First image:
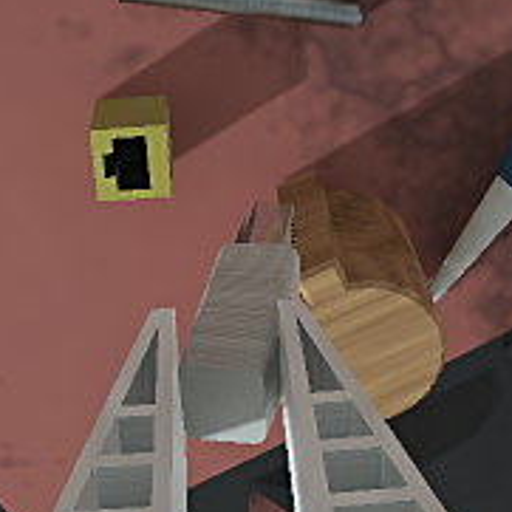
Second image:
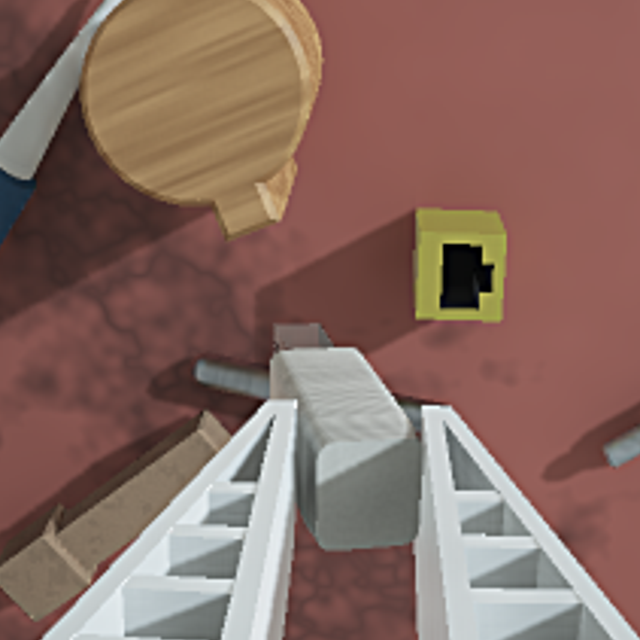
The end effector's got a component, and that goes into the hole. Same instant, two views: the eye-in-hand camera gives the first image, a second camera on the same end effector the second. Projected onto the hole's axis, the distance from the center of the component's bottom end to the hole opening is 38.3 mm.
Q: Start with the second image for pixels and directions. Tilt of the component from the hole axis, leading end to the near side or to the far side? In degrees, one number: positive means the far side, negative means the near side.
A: 2

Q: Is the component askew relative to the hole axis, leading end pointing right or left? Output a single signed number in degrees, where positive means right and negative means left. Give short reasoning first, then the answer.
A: Leading end at [296, 361]
30 mm back along its center line: [338, 437]
If it were straight, that would be at [280, 448]
The difference has a component of 57.5 px right
At about 8.1 px/mm, that's 57.5 / 8.1 = 7.1 mm
Its back end leans asin(7.1 / 30) = 14° that way, so its leading end points left
Answer: -14
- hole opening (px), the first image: [131, 163]
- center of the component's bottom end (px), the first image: [276, 231]
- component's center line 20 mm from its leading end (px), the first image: [256, 296]
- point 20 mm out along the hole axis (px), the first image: [127, 207]
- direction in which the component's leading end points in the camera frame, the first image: [0.18, -0.56, 0.81]
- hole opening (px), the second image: [461, 277]
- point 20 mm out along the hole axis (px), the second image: [469, 313]
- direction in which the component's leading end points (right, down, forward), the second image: [-0.19, -0.26, 0.95]
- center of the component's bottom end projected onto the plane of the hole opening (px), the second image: [309, 284]
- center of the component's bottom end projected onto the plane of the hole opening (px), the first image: [261, 144]

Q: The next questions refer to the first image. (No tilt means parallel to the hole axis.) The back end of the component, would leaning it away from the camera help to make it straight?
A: No

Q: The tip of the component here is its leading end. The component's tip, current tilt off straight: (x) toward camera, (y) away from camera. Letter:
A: x
